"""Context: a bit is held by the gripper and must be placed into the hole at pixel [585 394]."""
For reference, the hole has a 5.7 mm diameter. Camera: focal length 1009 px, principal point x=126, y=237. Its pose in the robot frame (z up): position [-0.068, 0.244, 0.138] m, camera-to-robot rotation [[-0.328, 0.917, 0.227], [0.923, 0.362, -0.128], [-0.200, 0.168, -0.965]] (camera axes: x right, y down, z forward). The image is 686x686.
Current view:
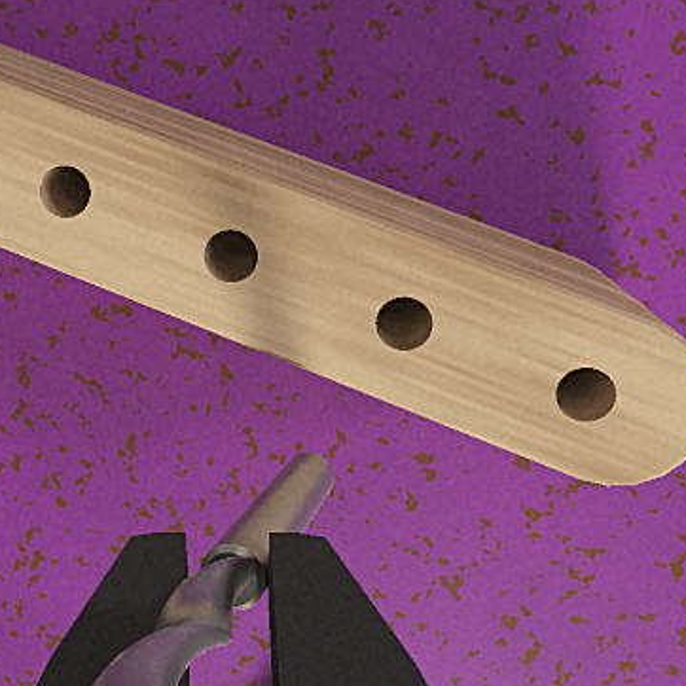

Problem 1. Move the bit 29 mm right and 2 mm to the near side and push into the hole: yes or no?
No. Tilt the bit's back end 7 degrees right and 10 degrees to the far side, pivoting on its leading end. Then make that move, and push it straight in.

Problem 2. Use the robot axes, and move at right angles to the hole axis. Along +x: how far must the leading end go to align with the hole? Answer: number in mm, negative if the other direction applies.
-19

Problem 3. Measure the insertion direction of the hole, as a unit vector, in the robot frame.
[0.00, 0.00, -1.00]

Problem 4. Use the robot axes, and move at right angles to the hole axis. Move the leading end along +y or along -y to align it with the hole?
+y

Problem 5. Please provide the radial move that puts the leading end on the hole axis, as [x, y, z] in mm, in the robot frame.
[-18.9, 21.7, 0.0]

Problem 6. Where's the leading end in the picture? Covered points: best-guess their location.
x=310, y=475

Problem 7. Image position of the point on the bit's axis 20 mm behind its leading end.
x=265, y=533

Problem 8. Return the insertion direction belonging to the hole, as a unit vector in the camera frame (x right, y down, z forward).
[0.20, -0.17, 0.97]

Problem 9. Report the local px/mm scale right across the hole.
10.7

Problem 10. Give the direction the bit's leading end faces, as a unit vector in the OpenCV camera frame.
[0.37, -0.04, 0.93]

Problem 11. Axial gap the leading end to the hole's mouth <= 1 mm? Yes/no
Yes

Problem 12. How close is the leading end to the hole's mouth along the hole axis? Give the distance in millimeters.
1 mm

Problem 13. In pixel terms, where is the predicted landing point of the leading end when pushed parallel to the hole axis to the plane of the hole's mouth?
x=310, y=472

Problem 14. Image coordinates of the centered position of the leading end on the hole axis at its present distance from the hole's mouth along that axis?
x=587, y=396
